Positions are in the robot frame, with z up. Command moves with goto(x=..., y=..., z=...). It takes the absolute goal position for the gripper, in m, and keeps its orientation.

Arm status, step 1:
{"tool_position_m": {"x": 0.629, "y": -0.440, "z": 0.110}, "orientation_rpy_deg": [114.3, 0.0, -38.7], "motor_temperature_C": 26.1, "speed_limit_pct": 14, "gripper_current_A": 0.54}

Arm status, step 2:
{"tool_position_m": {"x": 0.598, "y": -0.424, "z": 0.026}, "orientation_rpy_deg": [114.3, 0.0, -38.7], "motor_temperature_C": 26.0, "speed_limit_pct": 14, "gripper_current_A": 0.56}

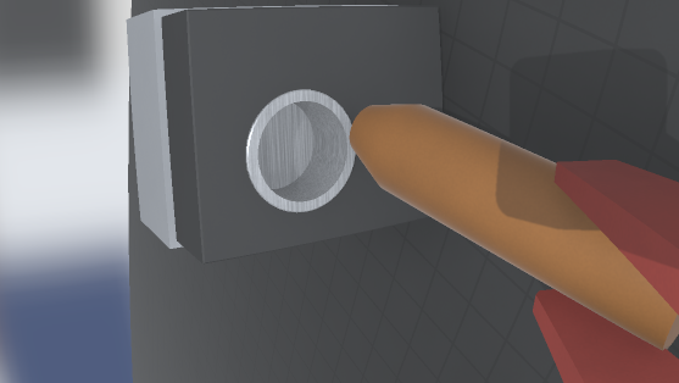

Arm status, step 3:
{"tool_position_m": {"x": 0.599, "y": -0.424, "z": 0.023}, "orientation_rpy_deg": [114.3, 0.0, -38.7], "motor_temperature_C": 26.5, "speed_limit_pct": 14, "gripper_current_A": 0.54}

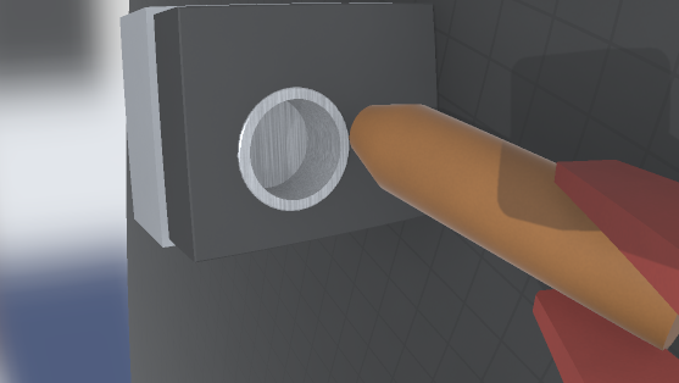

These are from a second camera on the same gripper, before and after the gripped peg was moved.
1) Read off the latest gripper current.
0.54 A
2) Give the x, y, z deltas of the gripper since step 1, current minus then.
{"x": -0.030, "y": 0.016, "z": -0.087}
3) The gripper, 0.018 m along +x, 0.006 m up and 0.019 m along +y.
goto(x=0.617, y=-0.405, z=0.029)
